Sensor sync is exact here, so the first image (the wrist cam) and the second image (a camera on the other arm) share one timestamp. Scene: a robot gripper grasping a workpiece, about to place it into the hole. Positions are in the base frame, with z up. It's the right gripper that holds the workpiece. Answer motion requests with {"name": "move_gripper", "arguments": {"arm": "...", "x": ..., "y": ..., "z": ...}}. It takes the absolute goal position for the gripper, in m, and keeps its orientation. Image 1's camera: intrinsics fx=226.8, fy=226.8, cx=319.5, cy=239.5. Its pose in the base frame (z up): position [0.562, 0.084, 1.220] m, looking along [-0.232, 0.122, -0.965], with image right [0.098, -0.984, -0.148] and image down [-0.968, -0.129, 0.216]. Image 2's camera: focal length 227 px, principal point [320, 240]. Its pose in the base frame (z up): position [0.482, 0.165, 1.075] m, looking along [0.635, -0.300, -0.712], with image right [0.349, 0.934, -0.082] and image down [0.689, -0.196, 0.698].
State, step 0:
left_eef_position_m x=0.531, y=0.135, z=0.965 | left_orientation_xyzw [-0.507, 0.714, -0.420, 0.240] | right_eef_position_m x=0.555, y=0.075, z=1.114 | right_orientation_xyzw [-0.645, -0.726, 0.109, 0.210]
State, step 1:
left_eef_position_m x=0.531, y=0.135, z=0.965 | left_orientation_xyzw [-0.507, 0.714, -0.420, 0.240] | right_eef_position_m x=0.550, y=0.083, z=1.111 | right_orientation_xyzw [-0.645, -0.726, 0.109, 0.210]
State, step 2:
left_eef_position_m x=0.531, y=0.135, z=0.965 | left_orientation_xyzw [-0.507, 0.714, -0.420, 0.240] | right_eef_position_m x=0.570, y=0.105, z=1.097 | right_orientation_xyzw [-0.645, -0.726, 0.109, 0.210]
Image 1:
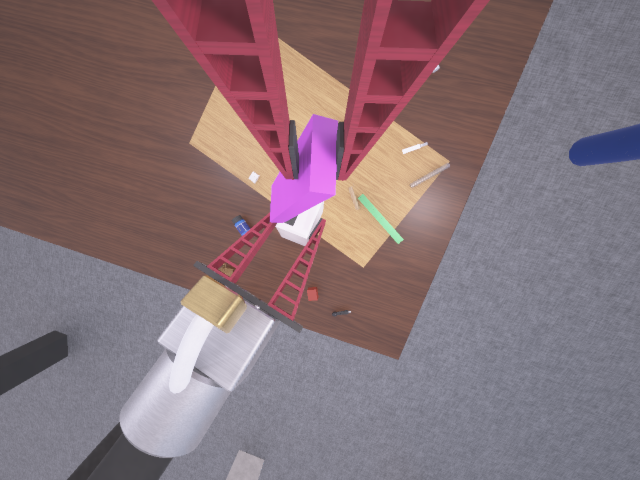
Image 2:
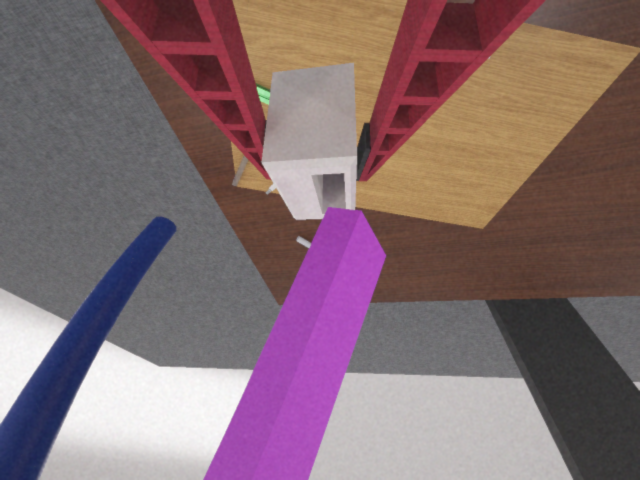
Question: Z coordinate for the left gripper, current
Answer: 0.965
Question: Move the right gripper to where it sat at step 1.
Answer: {"name": "move_gripper", "arguments": {"arm": "right", "x": 0.550, "y": 0.083, "z": 1.111}}
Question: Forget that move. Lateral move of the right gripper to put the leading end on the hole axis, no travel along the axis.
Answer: {"name": "move_gripper", "arguments": {"arm": "right", "x": 0.574, "y": 0.092, "z": 1.093}}
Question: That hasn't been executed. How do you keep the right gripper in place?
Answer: {"name": "move_gripper", "arguments": {"arm": "right", "x": 0.570, "y": 0.105, "z": 1.097}}
